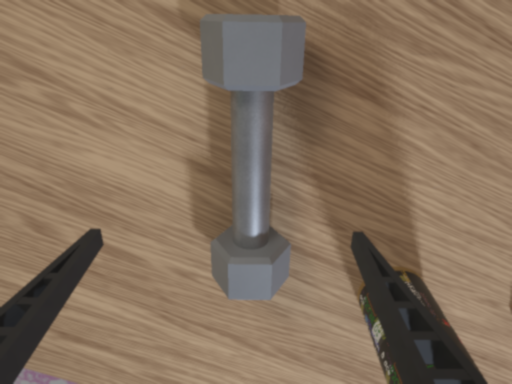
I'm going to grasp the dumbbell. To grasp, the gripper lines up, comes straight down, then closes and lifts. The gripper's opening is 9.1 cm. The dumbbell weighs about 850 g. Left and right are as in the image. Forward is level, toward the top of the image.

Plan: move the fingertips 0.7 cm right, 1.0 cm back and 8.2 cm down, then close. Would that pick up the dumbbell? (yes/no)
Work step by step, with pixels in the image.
Open fingertips: [172, 173] and [329, 175]
Their height above the table: 3.3 cm
Way in: clear.
The fingers overlap it by 0.2 cm from their tips.
They meet a corner or a slope.
That's too steep for friction to hold.
Answer: no

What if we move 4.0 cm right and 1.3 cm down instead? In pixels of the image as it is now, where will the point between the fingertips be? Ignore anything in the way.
[331, 220]

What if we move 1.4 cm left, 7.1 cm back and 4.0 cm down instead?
[212, 306]

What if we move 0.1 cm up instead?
[226, 240]

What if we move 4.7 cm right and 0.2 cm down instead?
[353, 235]
